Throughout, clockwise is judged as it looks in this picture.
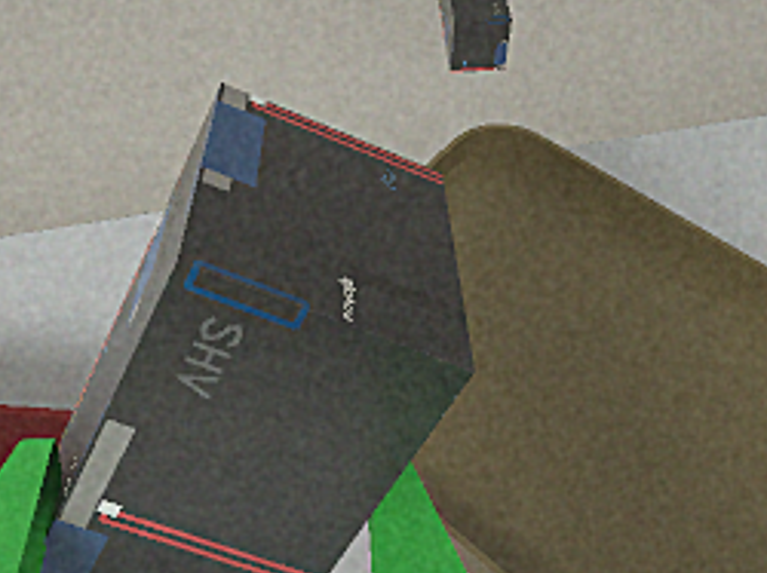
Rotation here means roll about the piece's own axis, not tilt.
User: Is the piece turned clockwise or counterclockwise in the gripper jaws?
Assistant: Clockwise
